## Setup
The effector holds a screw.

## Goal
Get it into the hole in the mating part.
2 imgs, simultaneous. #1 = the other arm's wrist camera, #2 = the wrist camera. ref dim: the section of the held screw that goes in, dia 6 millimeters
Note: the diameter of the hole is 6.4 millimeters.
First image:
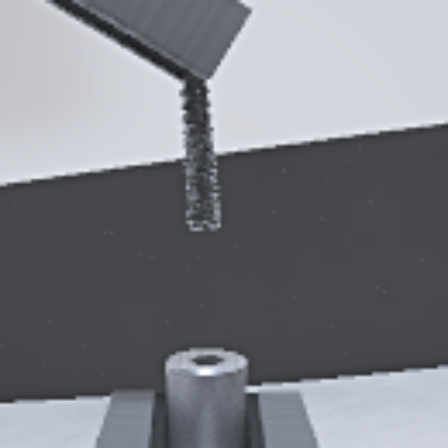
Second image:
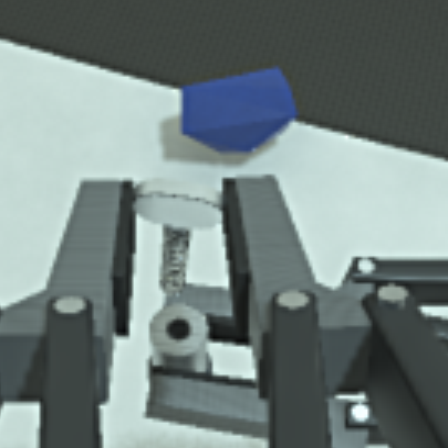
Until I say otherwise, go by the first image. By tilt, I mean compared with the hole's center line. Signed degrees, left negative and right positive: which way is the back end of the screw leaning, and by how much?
-4°

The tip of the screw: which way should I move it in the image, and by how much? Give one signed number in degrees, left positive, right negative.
4°

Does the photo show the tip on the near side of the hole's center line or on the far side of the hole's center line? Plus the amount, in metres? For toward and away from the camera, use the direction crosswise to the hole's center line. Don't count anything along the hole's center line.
far side, 0.001 m

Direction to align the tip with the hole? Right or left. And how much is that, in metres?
0.000 m
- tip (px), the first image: (204, 226)
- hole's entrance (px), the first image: (206, 359)
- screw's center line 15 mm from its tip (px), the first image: (198, 145)
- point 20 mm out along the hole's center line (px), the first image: (206, 254)
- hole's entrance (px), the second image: (178, 328)
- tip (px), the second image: (172, 284)
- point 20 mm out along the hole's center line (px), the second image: (177, 293)
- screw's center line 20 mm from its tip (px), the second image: (175, 247)
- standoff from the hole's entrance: 0.025 m
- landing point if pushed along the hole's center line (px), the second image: (174, 329)
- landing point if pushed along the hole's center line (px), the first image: (204, 358)
